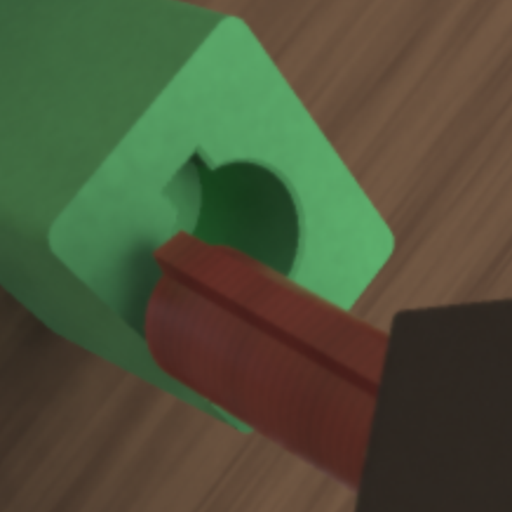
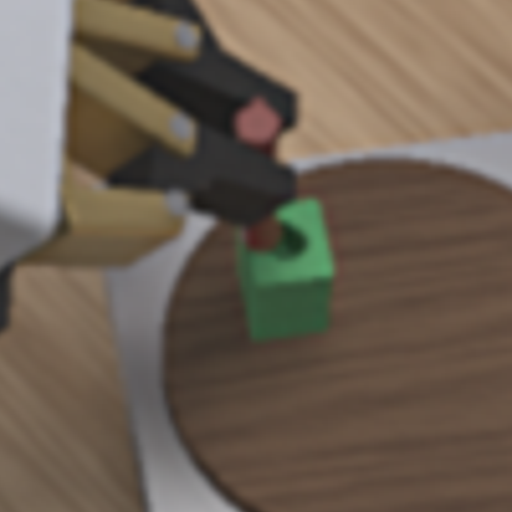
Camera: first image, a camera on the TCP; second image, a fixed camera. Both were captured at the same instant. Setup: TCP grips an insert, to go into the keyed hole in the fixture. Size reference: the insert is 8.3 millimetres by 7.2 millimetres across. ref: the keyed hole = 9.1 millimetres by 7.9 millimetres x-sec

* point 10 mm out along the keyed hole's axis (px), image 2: (287, 210)
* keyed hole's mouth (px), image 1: (241, 241)
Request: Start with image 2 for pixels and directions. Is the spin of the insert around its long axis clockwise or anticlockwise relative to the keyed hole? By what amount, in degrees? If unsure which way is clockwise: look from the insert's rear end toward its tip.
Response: clockwise, 12 degrees
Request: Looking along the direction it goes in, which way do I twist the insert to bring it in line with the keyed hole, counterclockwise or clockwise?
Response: Twist it 12° counterclockwise.
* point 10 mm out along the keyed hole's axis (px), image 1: (370, 295)
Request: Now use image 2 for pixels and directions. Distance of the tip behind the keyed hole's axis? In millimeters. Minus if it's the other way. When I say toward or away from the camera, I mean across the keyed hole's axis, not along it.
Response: -0.3
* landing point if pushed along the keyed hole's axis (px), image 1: (180, 302)
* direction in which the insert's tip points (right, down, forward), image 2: [0.00, 0.47, 0.88]
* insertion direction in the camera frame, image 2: [-0.03, 0.55, 0.84]
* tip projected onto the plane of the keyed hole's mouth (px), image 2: (260, 242)
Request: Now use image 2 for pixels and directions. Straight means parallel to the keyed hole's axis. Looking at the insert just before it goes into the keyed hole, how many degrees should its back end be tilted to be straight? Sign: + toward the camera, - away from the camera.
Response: -5°
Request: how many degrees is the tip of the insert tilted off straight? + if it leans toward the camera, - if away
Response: -5°
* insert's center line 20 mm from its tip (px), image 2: (259, 179)
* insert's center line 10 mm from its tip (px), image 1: (340, 394)
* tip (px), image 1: (207, 315)
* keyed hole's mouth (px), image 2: (286, 242)
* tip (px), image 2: (260, 235)
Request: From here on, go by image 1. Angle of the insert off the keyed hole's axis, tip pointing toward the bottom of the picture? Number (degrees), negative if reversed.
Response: -4
